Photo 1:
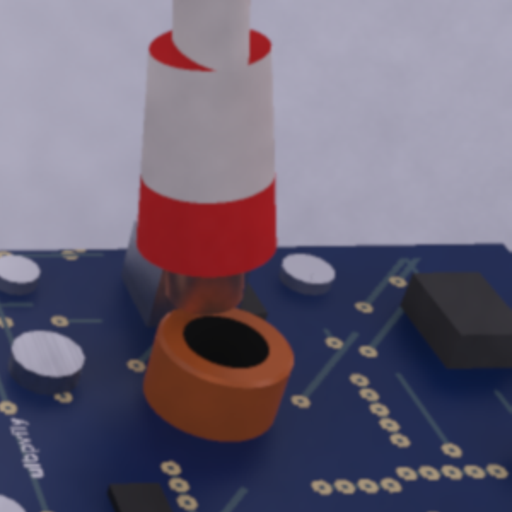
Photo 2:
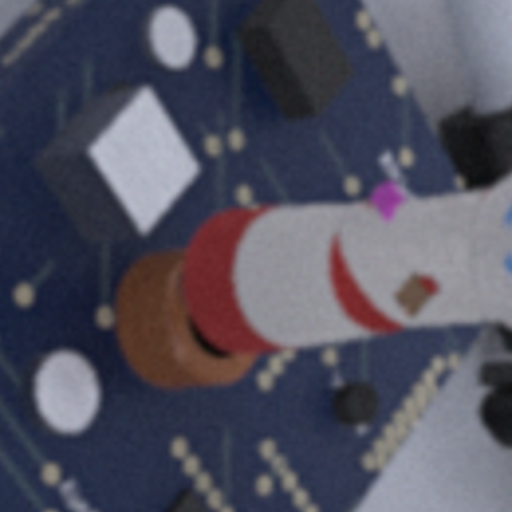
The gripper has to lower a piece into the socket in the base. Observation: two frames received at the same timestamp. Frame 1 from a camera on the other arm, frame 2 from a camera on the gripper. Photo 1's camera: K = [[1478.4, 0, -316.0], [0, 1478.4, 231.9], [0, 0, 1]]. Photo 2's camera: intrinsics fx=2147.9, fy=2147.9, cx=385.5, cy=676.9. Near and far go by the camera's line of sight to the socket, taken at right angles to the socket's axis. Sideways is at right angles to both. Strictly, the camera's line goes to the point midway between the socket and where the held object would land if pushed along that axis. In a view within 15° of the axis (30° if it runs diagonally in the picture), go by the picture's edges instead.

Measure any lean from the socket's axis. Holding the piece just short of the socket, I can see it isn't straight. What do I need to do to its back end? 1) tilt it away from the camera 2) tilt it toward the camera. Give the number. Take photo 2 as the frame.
1
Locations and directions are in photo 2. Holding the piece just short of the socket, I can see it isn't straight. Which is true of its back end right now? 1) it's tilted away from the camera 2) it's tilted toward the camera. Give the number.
2
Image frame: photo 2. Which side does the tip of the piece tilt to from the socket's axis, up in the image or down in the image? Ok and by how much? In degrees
up, 1°
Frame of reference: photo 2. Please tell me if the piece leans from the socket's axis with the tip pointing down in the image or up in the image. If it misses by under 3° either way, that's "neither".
neither
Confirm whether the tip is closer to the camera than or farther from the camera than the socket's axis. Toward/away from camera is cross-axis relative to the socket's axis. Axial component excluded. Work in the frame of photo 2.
closer
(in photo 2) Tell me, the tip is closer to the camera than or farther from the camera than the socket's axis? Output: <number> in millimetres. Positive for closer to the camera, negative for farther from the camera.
+3.3
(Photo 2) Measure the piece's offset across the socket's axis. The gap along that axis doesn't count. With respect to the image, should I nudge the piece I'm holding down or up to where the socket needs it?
down
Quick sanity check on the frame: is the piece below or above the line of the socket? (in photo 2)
Above
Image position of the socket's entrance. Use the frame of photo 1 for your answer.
(225, 341)
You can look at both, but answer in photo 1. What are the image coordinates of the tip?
(204, 295)
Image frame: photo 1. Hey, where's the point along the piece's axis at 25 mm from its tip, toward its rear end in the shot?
(209, 58)
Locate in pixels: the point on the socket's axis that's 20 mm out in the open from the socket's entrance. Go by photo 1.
(280, 164)
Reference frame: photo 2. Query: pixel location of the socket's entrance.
(218, 314)
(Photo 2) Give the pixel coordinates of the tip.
(207, 286)
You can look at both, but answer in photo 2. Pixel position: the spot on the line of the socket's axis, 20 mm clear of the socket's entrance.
(381, 297)
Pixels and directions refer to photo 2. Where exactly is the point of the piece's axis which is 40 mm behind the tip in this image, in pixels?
(492, 257)
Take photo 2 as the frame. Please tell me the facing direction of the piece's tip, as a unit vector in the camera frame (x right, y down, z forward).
[-0.60, -0.09, 0.80]
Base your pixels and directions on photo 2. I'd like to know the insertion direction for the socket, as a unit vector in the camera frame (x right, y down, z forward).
[-0.75, -0.04, 0.66]
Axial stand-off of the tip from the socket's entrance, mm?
2.4 mm
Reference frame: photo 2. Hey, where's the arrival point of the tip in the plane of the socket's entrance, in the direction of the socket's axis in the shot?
(189, 288)
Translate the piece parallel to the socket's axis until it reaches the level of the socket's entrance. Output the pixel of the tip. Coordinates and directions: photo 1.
(198, 315)
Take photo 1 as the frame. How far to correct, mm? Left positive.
-3.1 mm
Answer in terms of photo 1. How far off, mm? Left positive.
3.1 mm
